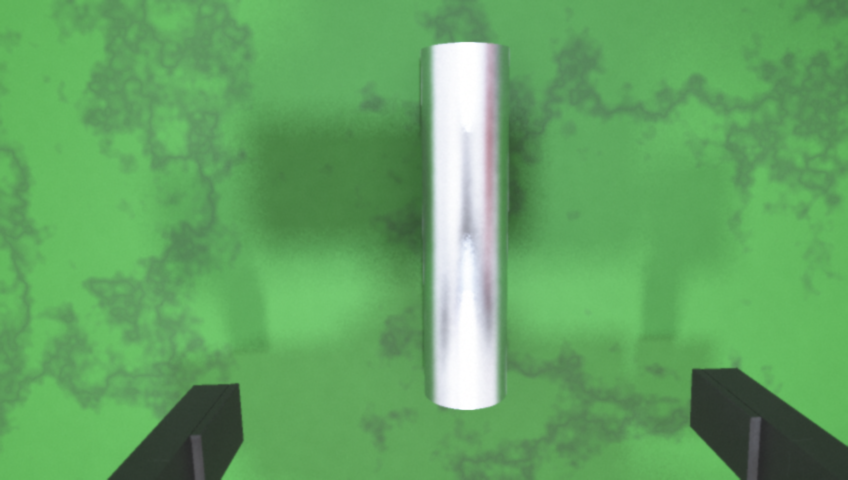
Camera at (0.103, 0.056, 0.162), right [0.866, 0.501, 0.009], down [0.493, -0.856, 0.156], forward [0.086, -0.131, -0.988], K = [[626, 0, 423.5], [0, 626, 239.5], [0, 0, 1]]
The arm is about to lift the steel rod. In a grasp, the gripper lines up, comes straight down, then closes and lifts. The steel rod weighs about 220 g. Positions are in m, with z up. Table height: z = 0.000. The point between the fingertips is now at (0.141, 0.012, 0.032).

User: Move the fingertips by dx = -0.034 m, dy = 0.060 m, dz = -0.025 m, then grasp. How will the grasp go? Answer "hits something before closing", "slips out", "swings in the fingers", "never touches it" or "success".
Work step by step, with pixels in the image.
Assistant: Open fingertips: (260, 96) and (667, 83)
Their height above the table: 0.007 m
Way in: clear.
The fingers overlap it by 0.013 m from their tips.
Width at the pads: 0.020 m
Once gripped, the pads press on it head-on.
Weight: about 220 g
Center of mass: (465, 228), 0.033 m horizontally from the middle of where it's gripped
The pads can hold that.
Answer: success
